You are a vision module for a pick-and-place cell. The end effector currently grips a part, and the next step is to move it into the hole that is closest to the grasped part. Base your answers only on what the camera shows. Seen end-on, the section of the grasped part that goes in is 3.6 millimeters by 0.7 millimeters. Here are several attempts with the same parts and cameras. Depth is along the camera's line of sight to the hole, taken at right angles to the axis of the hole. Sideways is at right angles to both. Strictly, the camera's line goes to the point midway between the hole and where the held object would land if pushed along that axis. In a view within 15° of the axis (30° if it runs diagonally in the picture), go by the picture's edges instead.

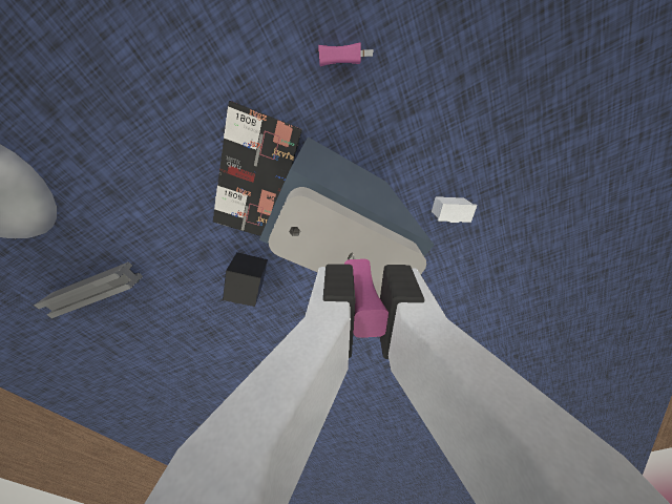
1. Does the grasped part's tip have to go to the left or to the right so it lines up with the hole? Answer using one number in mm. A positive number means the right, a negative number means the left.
-1.2
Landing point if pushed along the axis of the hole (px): (352, 252)

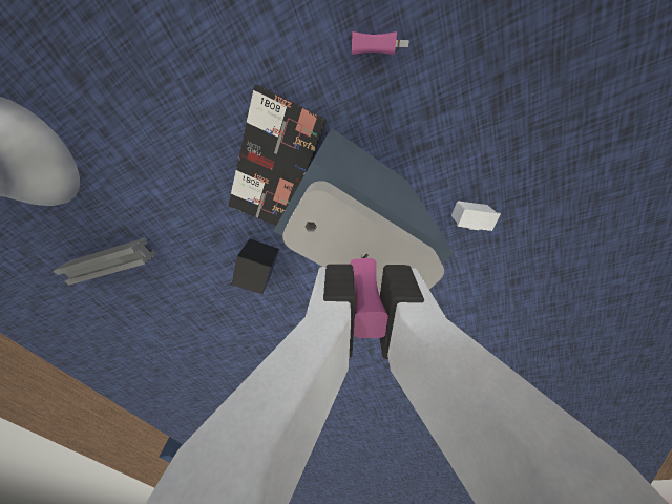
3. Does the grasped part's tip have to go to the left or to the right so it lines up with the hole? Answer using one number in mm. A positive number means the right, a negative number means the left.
1.4
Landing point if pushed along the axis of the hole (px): (361, 255)

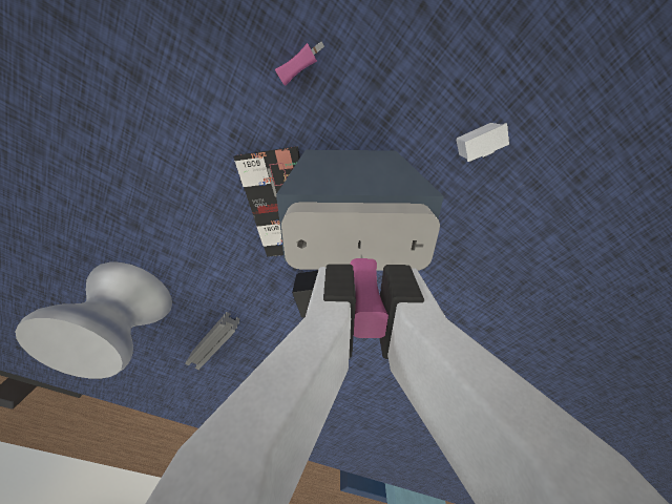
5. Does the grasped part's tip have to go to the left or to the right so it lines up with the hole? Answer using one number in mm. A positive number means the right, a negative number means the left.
0.0
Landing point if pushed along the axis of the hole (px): (359, 244)

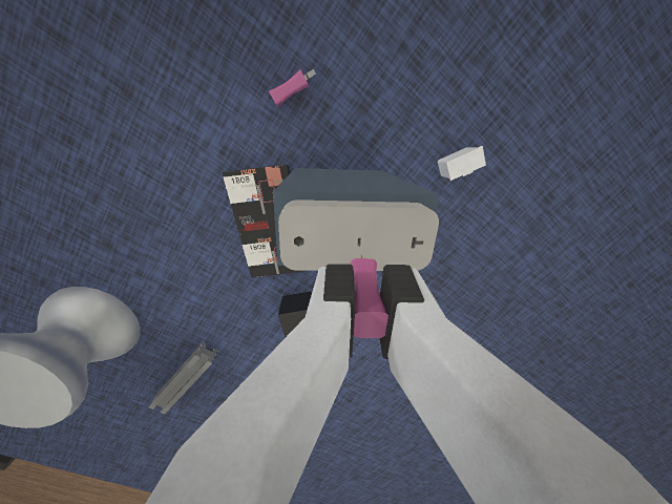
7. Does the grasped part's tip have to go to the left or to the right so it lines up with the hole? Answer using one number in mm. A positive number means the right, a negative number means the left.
1.6
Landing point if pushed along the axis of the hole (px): (358, 250)

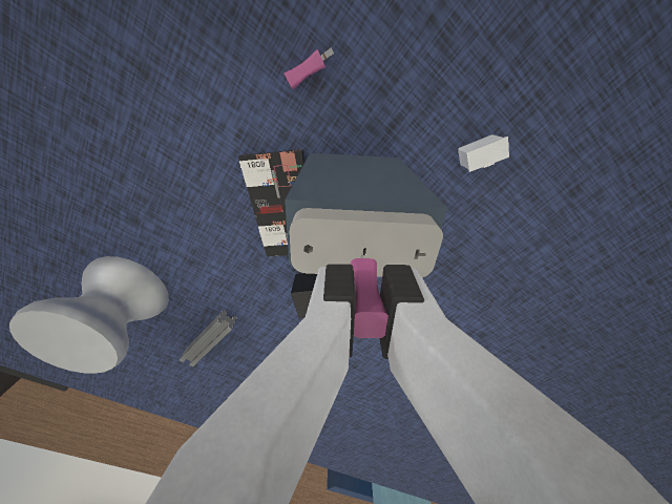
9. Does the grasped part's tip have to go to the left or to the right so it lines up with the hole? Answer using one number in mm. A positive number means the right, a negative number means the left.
1.6
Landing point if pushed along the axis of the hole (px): (359, 243)

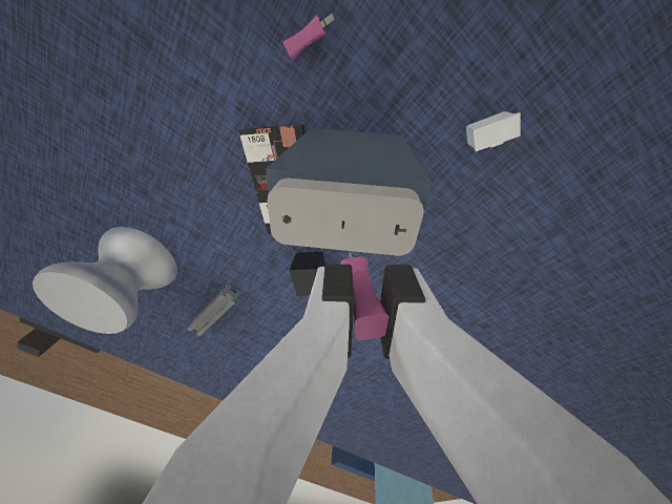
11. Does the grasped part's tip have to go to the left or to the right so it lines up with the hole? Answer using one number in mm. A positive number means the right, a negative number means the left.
-4.5
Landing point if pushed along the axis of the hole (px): (352, 234)

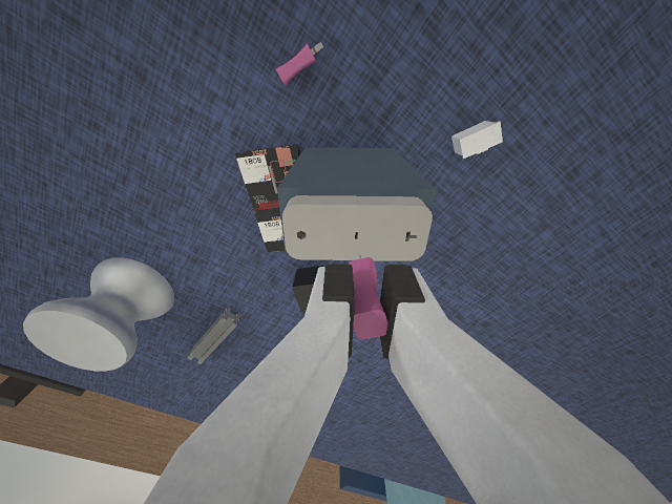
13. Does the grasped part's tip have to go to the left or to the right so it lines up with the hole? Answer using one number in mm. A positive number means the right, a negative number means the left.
-0.7
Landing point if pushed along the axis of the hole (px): (358, 237)

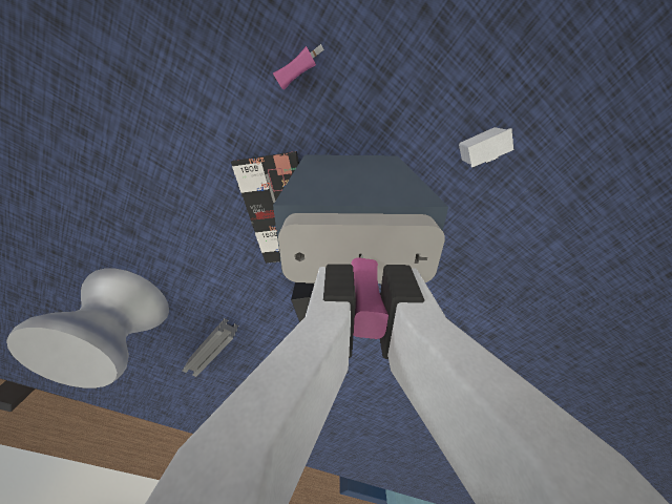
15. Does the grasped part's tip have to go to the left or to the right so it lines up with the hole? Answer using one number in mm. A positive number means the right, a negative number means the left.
-0.4
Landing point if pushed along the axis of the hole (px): (360, 253)
